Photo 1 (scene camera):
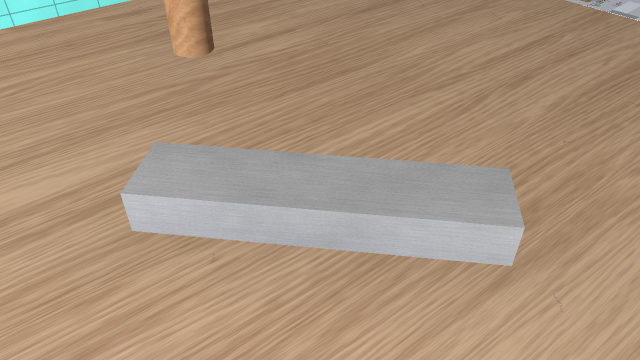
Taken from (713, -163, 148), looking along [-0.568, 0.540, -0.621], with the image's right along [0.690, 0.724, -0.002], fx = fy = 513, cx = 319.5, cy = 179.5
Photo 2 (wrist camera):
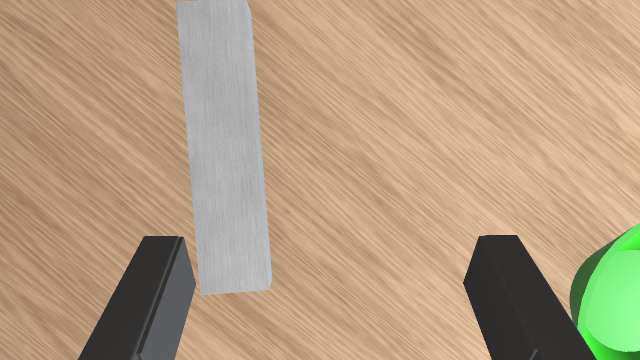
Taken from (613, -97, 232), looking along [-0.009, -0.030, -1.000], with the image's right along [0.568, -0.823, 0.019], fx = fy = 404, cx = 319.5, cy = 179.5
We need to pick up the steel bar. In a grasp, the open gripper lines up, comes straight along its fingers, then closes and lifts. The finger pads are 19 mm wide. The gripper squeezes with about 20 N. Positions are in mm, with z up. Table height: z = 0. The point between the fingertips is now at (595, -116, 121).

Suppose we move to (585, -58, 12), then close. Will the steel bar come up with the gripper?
Yes

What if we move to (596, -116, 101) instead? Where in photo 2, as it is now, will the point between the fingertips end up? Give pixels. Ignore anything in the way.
(329, 244)

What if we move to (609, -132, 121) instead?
(409, 254)

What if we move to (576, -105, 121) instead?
(260, 297)

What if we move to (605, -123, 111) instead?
(367, 241)

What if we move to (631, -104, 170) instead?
(415, 98)

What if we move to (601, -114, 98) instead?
(334, 227)
